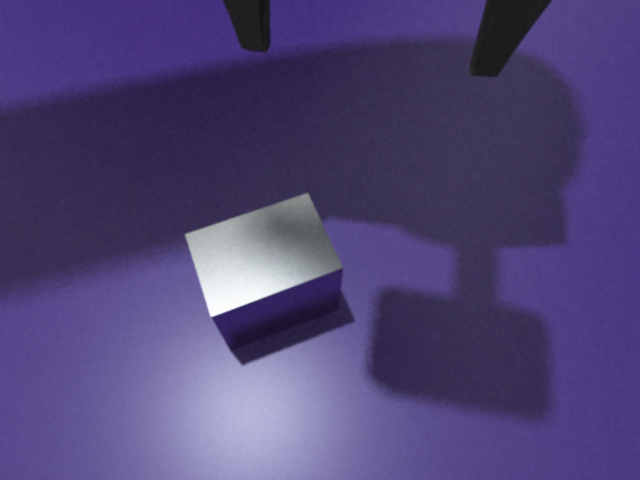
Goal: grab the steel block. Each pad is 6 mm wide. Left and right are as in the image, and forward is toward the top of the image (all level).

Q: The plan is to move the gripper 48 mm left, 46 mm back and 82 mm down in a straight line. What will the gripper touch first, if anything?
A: The steel block
